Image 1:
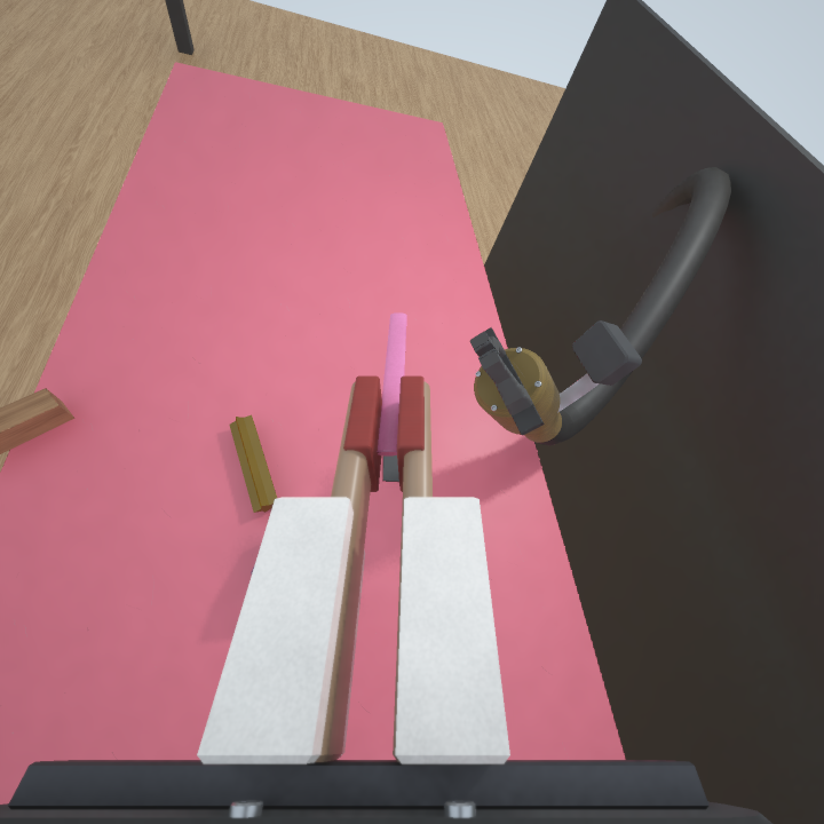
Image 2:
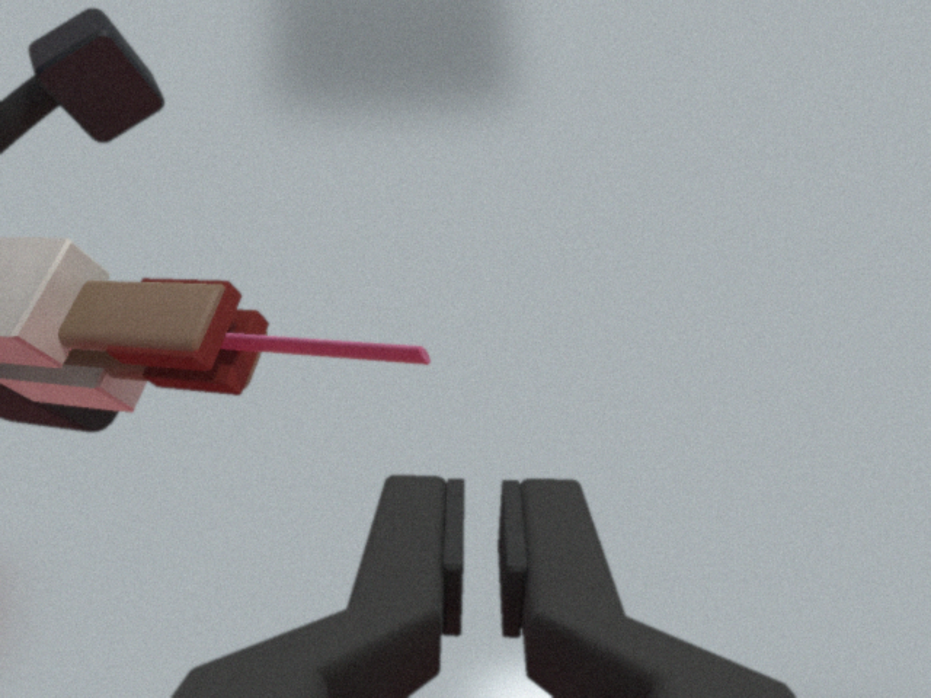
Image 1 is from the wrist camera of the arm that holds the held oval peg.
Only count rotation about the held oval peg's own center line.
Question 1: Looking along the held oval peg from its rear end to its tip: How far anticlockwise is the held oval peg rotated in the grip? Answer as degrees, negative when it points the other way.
0
